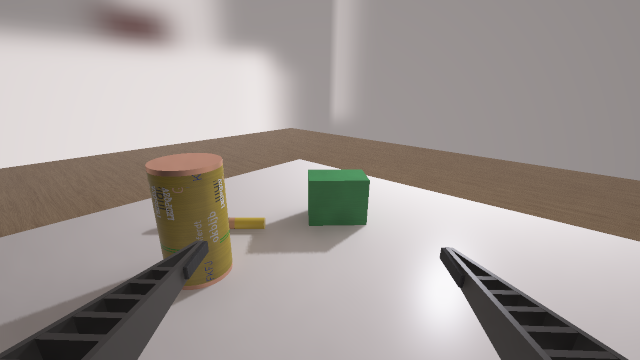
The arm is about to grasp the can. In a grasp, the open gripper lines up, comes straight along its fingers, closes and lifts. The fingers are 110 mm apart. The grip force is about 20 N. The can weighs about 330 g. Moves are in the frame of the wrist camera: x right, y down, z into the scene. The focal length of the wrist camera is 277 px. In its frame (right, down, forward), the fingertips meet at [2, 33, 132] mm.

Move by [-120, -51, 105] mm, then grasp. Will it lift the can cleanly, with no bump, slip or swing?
No

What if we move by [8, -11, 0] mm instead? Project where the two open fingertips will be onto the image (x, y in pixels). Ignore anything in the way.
[225, 223] and [457, 229]

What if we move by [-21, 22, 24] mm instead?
[188, 274] and [383, 280]

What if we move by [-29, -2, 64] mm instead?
[203, 221] and [359, 225]

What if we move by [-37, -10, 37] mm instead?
[171, 216] and [351, 220]
